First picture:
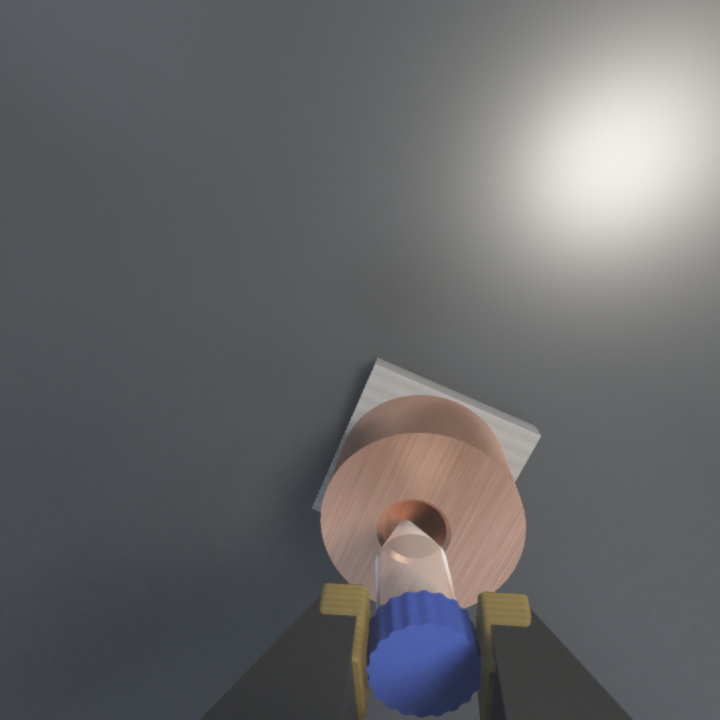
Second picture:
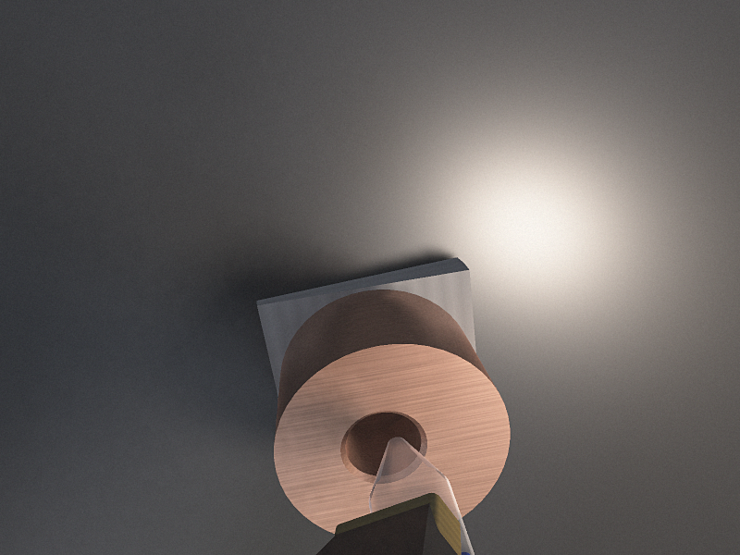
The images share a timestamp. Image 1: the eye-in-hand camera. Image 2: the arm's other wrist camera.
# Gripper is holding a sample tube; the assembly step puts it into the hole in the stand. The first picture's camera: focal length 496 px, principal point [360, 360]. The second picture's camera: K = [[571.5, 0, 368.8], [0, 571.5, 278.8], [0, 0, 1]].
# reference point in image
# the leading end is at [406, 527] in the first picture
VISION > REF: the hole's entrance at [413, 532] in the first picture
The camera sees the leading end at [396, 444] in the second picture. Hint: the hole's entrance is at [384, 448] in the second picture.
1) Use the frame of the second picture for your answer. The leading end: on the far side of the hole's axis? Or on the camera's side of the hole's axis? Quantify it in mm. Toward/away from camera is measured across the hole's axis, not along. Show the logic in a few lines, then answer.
The second picture: leading end at [396, 444], hole at [384, 448]
The first picture: leading end at [406, 527], hole at [413, 532]
Let g be the gap along the axis, d the offset away from the second picture's camera, and s the offset to the right in the second picture
s ≈ 3.1 mm
In the second picture it looks -0.3 mm out along the axis: 0.61 g + 0.79 d - 0.01 s = -0.3
In the first picture it looks -2.1 mm across the axis (right is positive): 0.94 d + 0.34 s = -2.1
Solving: g = 3.9 mm, d = -3.4 mm
=> Camera's side, 3.4 mm

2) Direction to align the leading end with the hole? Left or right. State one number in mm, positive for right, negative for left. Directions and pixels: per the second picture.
-3.1

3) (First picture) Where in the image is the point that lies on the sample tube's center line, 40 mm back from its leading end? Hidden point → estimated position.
[421, 646]

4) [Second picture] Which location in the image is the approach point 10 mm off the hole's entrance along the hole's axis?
[389, 476]

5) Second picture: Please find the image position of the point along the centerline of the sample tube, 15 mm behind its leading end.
[409, 494]

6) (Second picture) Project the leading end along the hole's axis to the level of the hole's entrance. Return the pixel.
[394, 434]

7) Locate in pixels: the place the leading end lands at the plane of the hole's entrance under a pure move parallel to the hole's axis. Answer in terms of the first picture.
[406, 519]
